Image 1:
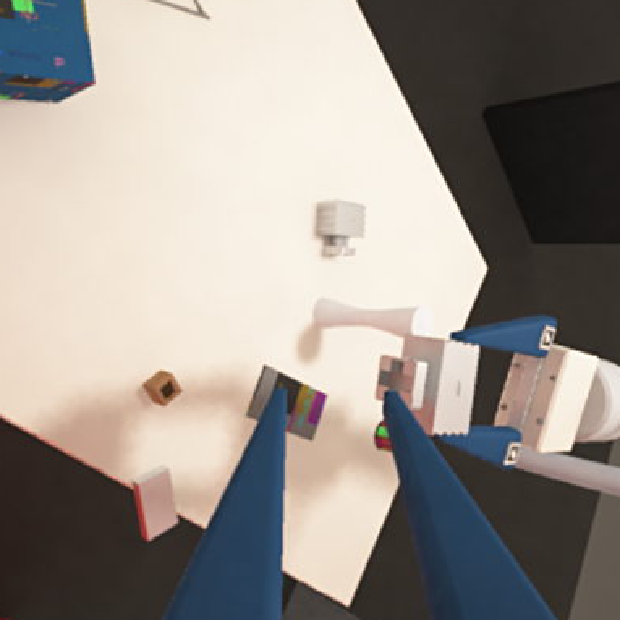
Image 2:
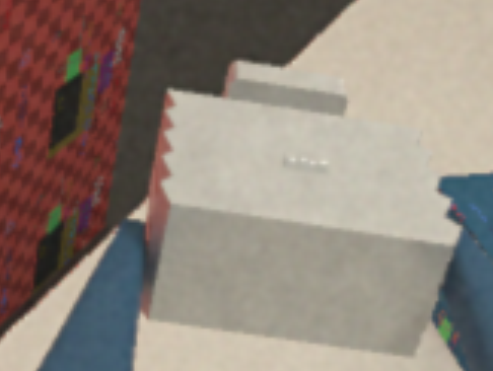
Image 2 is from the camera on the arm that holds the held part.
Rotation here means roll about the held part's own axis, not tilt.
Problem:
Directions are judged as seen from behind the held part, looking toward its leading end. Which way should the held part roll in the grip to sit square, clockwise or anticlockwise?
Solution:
anticlockwise
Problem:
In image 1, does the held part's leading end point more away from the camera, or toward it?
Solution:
toward
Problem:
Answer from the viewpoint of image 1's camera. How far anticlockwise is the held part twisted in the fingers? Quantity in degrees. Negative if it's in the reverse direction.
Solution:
9
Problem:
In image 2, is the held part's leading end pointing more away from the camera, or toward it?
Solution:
away
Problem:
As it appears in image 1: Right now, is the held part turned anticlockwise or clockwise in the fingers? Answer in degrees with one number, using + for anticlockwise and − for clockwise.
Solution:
9
